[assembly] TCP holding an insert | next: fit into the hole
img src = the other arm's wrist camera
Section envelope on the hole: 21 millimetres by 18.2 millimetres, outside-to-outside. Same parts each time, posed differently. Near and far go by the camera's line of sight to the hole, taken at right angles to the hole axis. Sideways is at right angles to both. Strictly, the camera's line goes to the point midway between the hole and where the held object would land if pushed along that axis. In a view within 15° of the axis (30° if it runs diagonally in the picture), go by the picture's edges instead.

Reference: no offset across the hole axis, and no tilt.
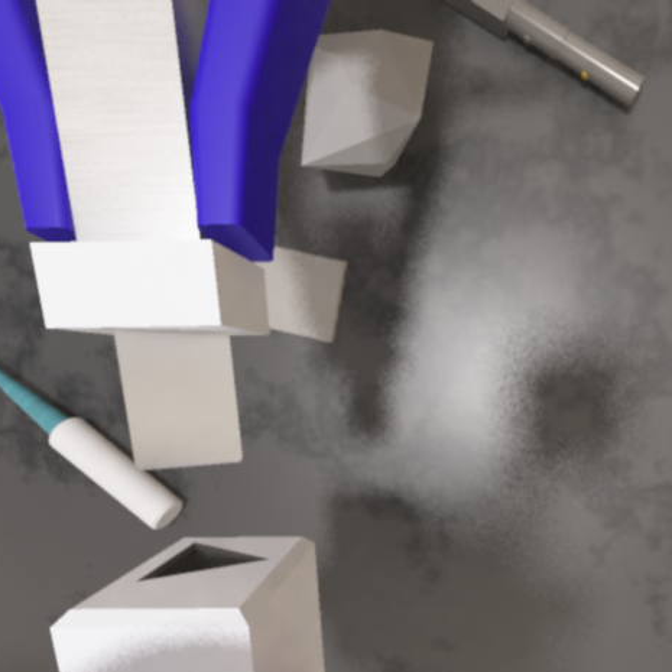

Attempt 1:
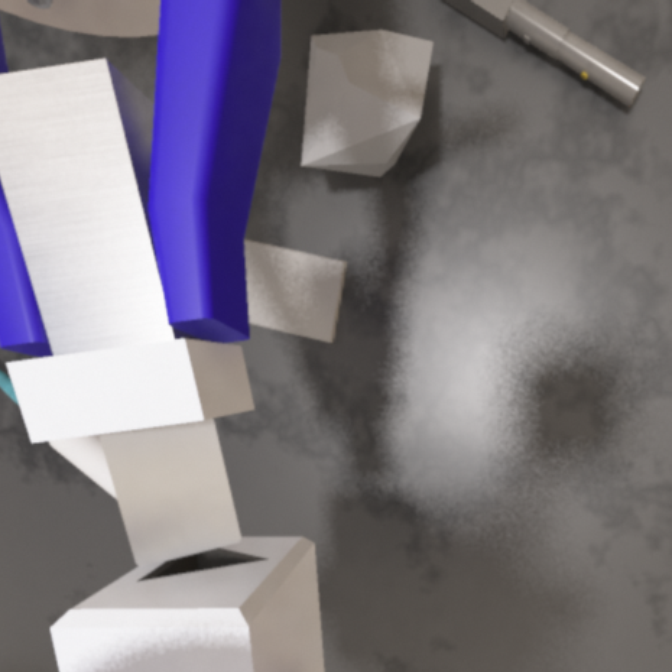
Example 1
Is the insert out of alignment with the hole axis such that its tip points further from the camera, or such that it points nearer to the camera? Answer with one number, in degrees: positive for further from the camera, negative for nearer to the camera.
-3
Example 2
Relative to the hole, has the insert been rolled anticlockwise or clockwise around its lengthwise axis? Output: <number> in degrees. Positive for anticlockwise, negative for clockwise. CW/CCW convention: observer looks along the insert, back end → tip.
1
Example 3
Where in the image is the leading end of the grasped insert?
[188, 548]

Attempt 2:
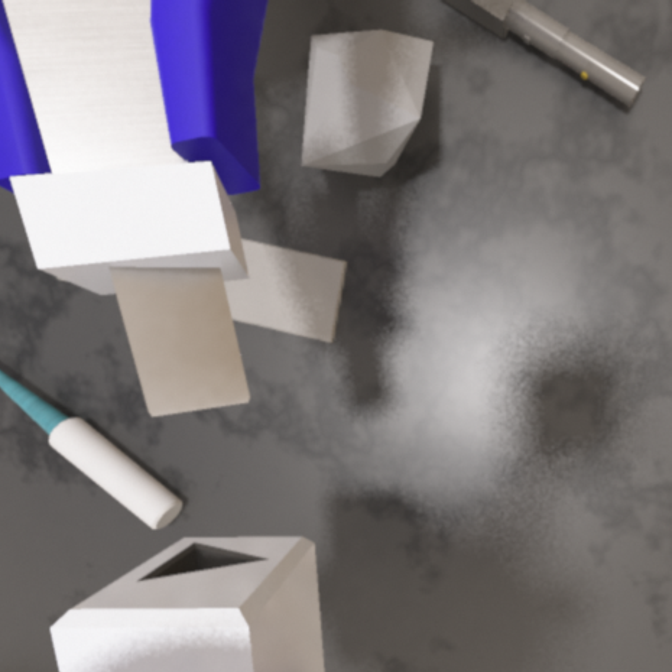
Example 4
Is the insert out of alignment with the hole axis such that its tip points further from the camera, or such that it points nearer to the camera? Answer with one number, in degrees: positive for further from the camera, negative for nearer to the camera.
-3
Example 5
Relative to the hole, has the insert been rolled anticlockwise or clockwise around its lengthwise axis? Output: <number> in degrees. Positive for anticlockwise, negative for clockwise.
13
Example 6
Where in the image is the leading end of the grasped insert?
[193, 410]

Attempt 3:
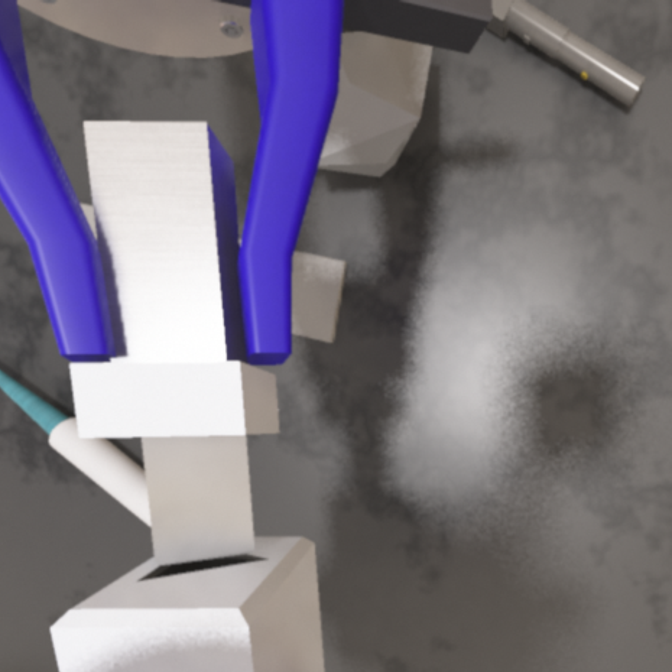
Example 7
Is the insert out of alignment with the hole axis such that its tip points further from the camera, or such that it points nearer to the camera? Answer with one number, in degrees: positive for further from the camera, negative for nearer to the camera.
-5
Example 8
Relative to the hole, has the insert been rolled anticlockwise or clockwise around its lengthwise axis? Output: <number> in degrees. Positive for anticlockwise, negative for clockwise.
4
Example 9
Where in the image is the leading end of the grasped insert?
[202, 554]
